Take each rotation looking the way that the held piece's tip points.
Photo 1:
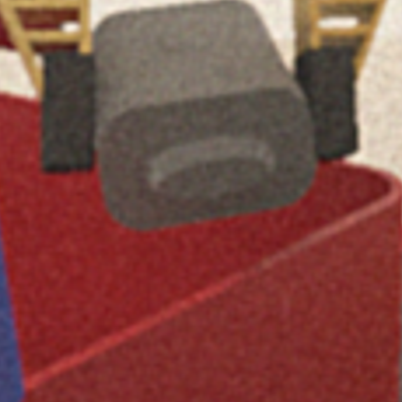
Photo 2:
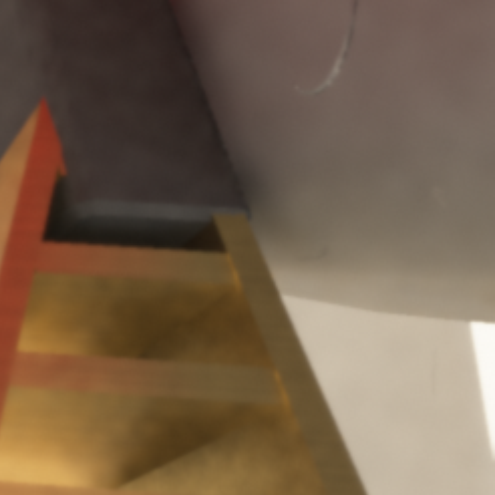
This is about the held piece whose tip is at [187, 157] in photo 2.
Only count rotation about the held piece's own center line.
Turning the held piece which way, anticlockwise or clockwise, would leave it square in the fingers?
Anticlockwise
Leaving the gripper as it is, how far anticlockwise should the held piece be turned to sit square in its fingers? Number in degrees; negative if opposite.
7
